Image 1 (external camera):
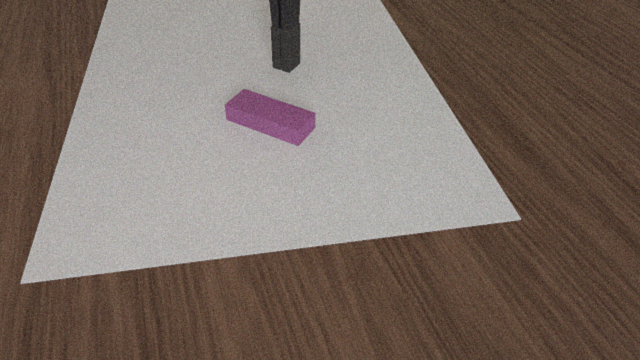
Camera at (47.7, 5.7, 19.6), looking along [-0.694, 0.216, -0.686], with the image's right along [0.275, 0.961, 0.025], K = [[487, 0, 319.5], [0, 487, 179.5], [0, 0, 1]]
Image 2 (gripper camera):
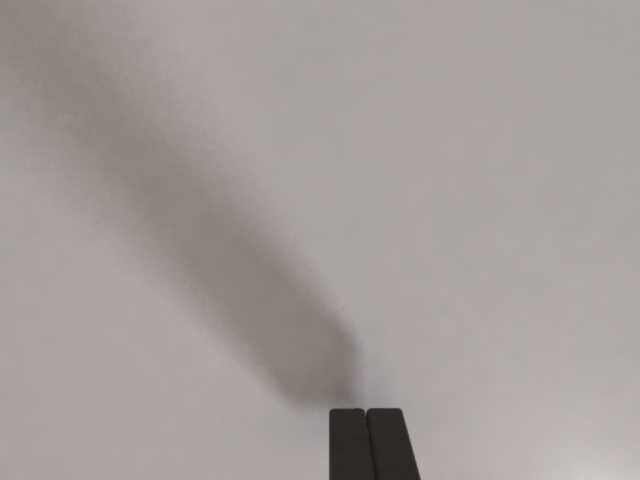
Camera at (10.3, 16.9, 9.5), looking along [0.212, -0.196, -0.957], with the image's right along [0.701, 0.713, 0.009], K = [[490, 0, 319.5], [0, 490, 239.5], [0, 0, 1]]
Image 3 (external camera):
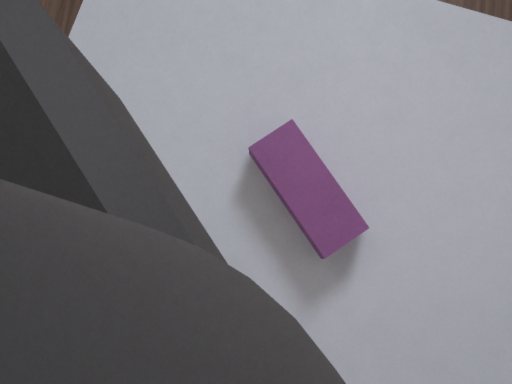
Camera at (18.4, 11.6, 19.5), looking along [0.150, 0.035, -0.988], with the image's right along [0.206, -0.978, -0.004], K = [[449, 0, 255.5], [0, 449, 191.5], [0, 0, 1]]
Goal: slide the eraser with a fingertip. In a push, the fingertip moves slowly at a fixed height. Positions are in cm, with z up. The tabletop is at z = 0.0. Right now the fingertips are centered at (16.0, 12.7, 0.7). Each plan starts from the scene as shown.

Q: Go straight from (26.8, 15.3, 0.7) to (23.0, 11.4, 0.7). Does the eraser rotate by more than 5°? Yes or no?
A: No

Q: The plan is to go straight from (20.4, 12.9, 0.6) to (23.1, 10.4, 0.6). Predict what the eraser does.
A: It slides, and turns clockwise by about 40° (seen from above).

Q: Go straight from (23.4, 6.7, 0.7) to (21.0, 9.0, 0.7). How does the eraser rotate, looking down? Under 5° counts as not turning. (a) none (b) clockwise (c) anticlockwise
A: b

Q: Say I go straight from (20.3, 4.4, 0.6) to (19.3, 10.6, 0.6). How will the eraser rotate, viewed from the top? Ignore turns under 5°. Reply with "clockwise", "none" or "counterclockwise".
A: clockwise

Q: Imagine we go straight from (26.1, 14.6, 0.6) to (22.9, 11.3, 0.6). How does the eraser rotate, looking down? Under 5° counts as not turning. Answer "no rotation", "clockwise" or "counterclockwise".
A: no rotation

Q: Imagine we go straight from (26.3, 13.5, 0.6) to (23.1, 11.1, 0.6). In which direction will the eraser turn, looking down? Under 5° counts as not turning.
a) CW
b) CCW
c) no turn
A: c

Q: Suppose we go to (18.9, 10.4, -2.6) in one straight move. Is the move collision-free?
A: No

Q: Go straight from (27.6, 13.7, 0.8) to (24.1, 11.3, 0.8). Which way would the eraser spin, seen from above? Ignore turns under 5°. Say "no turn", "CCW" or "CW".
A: no turn

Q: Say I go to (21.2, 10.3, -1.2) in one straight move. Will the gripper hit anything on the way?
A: Yes.

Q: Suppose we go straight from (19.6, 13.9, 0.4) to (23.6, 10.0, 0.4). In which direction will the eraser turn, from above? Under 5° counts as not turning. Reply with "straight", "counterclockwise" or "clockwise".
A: clockwise

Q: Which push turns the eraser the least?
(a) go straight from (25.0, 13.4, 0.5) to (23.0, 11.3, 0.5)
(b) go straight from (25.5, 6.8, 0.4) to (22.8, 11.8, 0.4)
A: (a)

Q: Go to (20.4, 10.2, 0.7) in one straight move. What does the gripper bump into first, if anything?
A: The eraser

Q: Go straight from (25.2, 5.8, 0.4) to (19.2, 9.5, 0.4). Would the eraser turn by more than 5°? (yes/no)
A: yes
